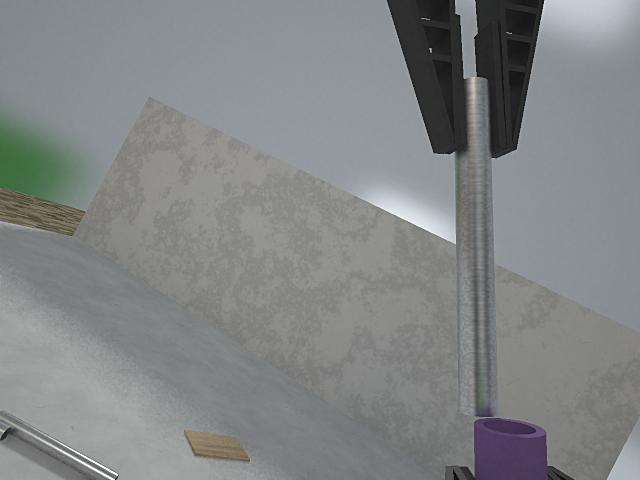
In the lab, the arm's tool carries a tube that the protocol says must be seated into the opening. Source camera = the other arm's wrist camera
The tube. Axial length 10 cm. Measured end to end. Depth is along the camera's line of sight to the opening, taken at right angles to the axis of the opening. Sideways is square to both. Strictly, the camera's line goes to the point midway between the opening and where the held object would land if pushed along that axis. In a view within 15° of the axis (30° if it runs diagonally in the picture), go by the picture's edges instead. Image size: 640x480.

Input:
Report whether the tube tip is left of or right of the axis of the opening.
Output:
left
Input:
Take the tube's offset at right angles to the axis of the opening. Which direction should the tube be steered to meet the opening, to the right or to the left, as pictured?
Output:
It should be steered to the right.
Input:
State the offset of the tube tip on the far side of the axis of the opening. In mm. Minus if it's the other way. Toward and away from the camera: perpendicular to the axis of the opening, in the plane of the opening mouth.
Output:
+11
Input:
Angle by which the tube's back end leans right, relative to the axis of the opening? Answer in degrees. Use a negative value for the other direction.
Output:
0
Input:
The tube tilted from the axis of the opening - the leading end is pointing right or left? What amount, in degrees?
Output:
0 deg
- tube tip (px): [478, 412]
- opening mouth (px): [509, 427]
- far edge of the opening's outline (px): [508, 420]
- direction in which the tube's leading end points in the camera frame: [-0.02, 0.99, -0.13]
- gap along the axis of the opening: 0 mm
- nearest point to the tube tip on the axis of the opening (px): [509, 425]
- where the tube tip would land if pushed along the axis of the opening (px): [478, 413]
